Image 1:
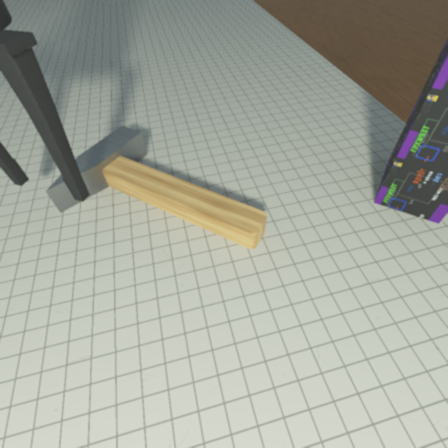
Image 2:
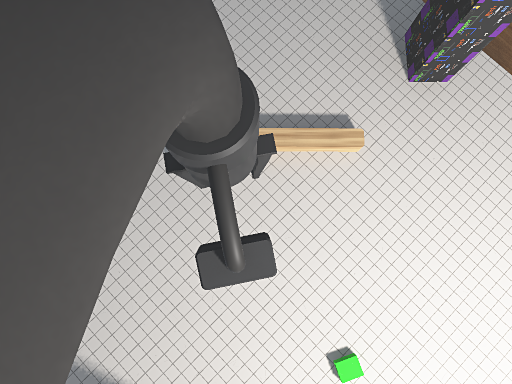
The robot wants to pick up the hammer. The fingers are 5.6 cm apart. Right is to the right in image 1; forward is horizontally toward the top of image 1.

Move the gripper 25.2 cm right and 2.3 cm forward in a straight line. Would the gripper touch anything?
Yes
